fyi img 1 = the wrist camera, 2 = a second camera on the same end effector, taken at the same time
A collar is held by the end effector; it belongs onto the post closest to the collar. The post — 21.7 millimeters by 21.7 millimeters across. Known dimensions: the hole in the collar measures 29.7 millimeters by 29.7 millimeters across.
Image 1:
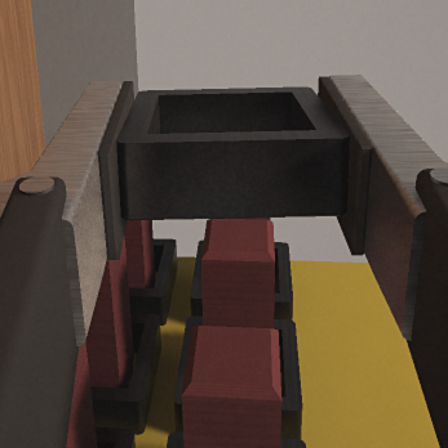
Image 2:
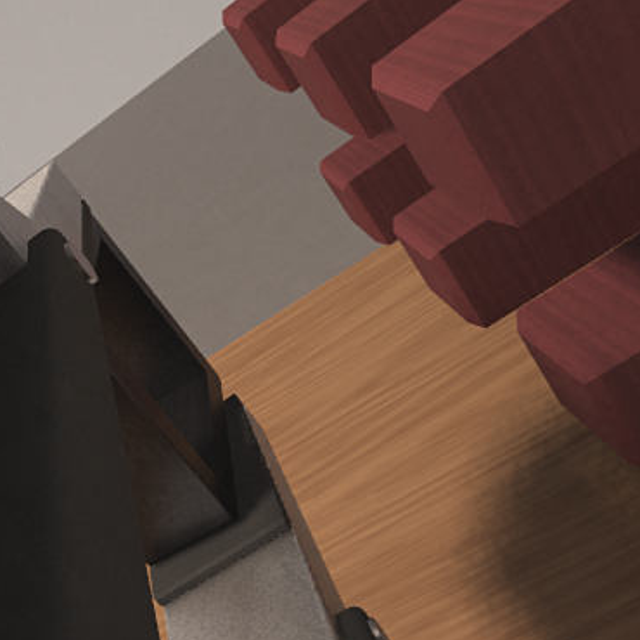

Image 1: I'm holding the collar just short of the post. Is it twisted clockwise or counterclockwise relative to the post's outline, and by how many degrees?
Counterclockwise, 5 degrees.
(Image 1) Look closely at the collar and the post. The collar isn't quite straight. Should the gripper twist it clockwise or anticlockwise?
clockwise
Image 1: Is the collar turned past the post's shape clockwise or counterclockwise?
counterclockwise
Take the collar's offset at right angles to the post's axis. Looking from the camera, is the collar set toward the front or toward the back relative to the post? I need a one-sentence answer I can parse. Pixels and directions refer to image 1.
It is set toward the front.
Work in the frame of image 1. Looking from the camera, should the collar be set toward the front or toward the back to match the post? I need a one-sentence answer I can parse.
It should be set toward the back.
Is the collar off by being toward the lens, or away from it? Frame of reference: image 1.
Toward the lens, 0.7 mm.
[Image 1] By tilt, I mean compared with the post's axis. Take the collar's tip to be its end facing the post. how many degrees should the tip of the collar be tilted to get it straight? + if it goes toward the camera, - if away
-7°
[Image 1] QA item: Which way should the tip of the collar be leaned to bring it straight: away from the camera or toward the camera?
The tip should be leaned 7° away from the camera.
